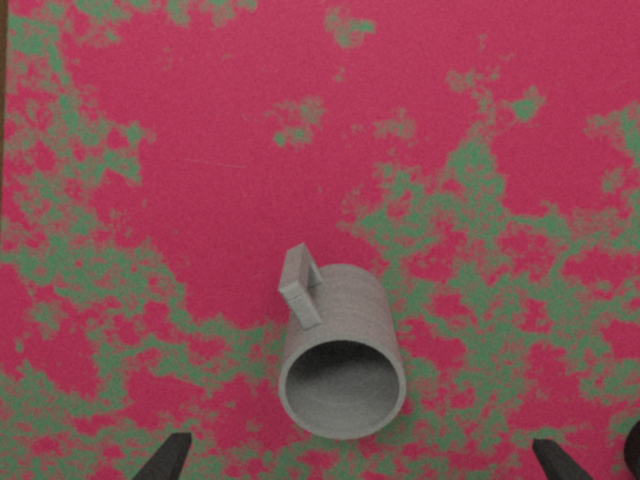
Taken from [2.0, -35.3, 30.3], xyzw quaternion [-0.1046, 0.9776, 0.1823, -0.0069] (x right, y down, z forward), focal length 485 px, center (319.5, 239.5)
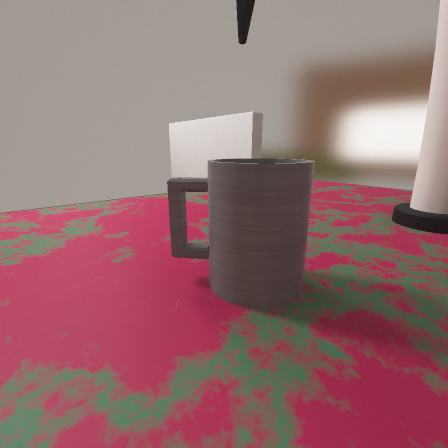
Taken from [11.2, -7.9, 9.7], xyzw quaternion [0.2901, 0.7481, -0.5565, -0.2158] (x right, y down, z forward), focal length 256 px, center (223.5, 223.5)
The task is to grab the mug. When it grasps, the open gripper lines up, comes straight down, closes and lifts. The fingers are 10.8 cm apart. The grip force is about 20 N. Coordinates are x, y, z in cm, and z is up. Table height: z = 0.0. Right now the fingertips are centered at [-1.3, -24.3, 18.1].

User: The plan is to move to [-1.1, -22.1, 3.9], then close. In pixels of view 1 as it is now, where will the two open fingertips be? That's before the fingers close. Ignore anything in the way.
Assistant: [247, 292] and [425, 294]

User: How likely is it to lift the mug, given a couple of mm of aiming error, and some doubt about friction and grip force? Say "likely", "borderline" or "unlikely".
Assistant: likely

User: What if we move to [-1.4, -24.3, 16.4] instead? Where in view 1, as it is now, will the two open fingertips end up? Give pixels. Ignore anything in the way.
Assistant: [205, 401] and [514, 406]

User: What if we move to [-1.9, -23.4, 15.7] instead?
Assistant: [219, 410] and [511, 415]

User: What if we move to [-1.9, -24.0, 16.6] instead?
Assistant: [216, 414] and [526, 419]
